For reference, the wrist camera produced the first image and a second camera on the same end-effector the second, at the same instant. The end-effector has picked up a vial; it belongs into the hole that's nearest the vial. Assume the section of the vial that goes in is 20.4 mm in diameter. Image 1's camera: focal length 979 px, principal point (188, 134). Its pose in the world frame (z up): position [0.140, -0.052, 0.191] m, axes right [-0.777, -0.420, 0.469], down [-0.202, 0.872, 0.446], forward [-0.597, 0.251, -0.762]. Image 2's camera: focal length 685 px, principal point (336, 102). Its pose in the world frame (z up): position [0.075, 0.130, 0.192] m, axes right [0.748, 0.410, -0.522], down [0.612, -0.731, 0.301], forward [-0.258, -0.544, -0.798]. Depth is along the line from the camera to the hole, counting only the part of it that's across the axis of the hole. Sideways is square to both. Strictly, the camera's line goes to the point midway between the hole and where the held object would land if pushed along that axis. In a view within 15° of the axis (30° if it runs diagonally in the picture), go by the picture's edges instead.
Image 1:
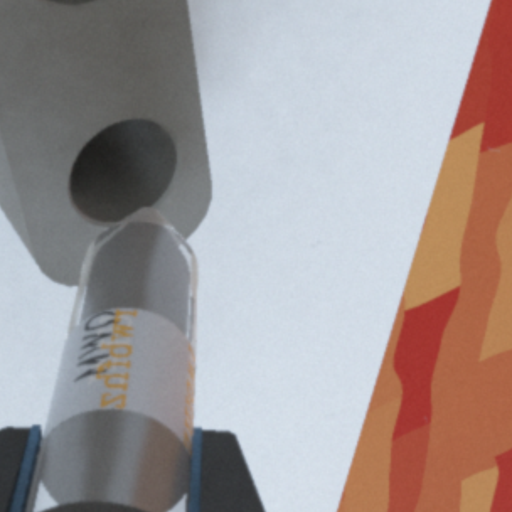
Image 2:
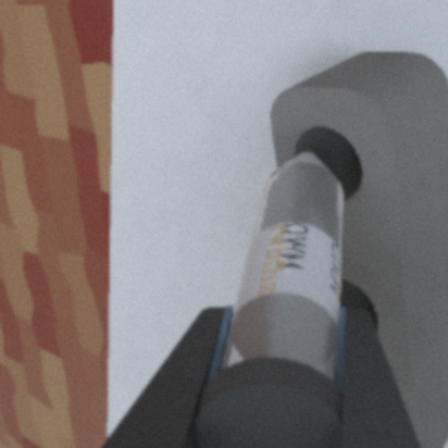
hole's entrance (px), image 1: (126, 173)
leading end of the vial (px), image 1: (148, 218)
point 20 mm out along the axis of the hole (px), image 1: (172, 226)
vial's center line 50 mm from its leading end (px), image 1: (125, 391)
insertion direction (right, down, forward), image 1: [-0.47, -0.45, 0.76]
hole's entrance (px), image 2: (326, 165)
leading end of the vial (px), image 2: (307, 159)
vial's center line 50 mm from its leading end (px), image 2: (291, 281)
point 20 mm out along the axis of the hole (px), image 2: (285, 193)
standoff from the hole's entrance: 8.9 mm
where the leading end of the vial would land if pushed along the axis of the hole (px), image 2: (324, 148)
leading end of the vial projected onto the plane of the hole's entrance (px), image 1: (128, 195)
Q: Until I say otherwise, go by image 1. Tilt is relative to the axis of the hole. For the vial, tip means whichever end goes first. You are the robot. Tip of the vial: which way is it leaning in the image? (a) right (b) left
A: a
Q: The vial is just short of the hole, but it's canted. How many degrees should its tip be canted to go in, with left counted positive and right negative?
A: +22.2°
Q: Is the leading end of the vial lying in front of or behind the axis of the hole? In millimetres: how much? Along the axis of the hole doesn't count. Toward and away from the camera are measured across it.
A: behind, 4.7 mm
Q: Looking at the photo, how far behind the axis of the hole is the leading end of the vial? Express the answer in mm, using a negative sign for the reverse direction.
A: 4.7
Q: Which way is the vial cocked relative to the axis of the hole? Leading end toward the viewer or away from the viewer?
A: away
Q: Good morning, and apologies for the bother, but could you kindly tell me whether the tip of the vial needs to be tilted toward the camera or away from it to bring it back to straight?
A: Toward
